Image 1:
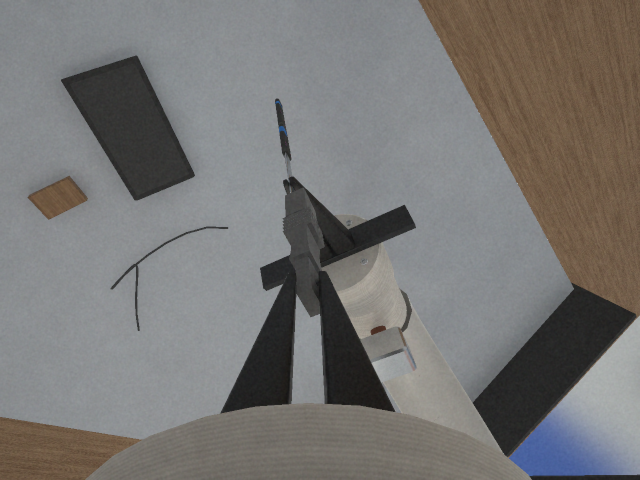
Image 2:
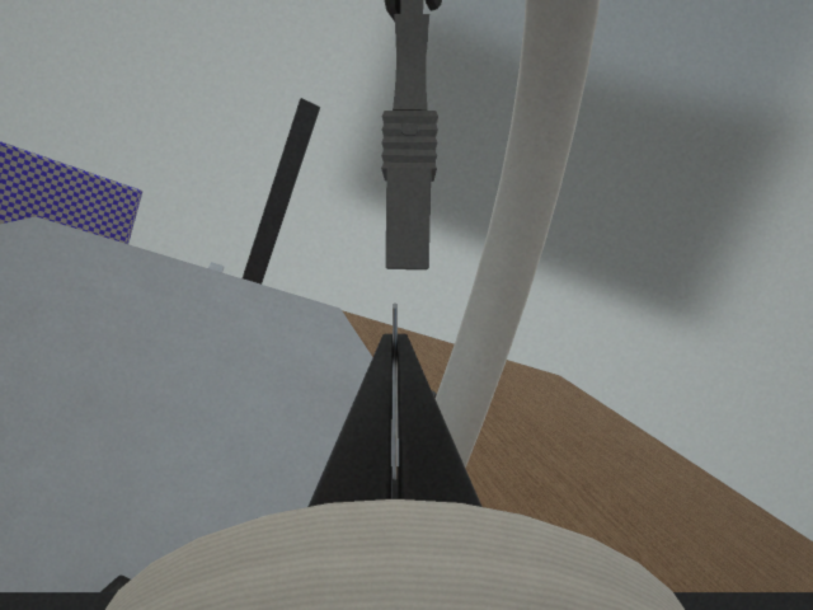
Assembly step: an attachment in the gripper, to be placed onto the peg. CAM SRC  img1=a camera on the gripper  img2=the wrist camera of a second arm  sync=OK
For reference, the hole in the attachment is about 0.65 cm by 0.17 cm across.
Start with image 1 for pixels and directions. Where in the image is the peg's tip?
(293, 196)
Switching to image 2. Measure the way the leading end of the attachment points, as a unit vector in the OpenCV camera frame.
[-0.02, 1.00, 0.09]
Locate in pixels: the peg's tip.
(394, 305)
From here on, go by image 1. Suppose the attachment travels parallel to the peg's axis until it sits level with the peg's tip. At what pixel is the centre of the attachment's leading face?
(298, 194)
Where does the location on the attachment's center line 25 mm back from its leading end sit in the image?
(302, 227)
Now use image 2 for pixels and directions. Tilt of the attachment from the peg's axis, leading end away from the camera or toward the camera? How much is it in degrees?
9 deg toward
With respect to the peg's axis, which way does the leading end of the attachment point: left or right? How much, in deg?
1 deg left
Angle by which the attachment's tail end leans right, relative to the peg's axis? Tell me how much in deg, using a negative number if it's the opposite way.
1
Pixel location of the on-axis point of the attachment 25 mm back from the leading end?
(409, 169)
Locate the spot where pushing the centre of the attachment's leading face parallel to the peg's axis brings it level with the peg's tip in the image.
(407, 305)
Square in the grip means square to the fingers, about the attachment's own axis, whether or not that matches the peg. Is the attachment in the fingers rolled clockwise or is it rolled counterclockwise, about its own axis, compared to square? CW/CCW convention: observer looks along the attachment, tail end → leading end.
counterclockwise
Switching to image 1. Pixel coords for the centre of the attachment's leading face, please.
(300, 203)
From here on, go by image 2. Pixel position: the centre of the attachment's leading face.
(407, 269)
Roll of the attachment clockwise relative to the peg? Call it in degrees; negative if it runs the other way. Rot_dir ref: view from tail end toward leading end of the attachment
2
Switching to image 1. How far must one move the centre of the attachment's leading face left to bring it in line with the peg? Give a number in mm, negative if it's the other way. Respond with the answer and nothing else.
3.0
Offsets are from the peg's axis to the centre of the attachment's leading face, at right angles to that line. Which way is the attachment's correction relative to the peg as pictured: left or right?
Left
